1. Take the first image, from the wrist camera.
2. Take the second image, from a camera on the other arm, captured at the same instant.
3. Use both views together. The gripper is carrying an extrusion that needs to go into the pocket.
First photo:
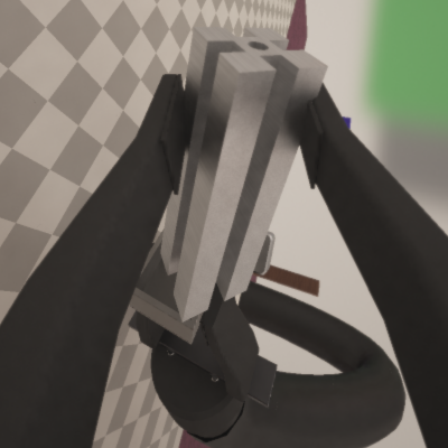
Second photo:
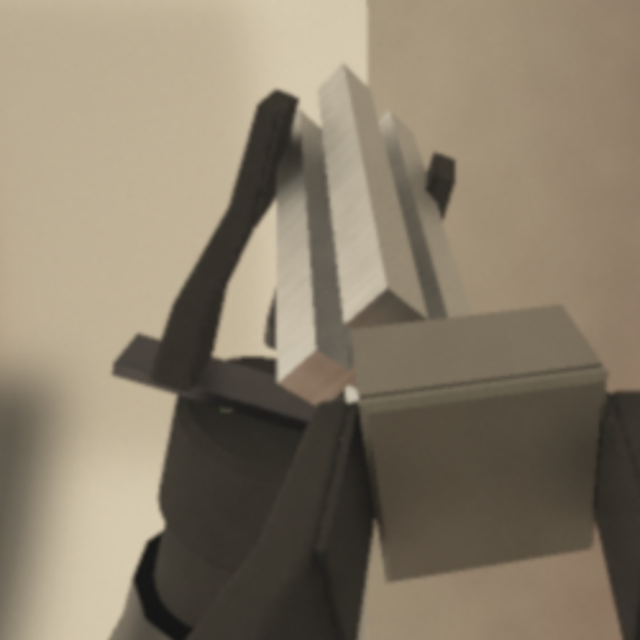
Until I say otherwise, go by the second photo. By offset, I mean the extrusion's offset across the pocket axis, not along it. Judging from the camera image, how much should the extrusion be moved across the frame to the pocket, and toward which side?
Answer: 13 mm toward the right
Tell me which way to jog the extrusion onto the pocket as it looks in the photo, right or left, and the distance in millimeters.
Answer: Right, 13 millimeters
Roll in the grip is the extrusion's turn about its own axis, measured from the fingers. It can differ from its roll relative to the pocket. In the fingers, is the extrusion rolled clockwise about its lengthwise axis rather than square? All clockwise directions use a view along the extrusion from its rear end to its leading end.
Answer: No
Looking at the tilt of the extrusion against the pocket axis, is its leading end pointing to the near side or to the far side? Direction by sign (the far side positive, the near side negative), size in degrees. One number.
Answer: 11
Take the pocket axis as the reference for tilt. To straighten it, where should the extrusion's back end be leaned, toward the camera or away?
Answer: It should be leaned away from the camera.
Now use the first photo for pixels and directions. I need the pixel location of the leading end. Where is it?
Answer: (202, 271)
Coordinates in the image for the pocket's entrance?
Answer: (179, 269)
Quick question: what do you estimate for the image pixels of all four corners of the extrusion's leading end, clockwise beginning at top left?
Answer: (160, 252), (217, 231), (246, 290), (182, 322)
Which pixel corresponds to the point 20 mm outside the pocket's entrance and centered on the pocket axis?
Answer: (179, 251)
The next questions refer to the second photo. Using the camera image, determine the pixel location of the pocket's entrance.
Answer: (462, 404)
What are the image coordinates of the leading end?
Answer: (386, 375)
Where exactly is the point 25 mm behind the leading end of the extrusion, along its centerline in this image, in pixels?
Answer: (374, 301)
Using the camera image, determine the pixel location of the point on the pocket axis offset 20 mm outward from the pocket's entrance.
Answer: (445, 351)
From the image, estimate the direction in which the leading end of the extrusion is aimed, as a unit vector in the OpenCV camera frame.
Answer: [0.19, 0.70, -0.69]
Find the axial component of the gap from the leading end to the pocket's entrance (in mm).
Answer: 15
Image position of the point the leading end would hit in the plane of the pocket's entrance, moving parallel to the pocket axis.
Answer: (394, 418)
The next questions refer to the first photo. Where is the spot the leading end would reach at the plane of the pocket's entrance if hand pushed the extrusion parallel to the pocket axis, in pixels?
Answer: (200, 284)
